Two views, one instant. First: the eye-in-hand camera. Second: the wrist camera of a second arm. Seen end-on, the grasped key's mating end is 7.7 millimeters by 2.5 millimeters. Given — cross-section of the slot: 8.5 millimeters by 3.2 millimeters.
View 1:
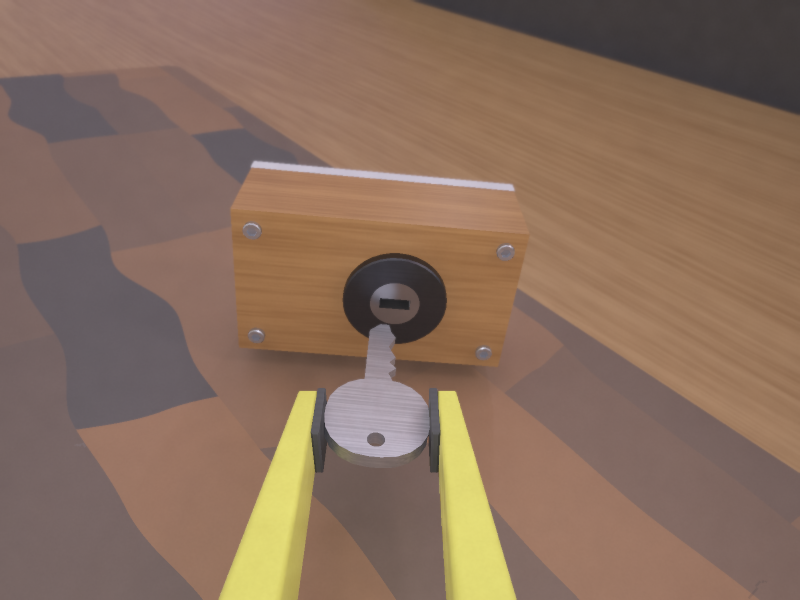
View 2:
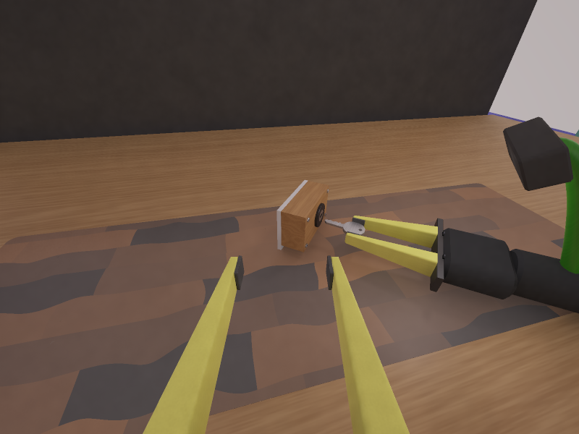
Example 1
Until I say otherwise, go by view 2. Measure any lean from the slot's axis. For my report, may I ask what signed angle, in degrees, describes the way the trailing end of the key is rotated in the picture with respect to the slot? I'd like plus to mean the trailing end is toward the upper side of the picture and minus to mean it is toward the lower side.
-2°
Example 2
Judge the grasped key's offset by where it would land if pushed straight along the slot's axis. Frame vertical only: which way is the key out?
Toward the bottom
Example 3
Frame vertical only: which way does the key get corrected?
Toward the top
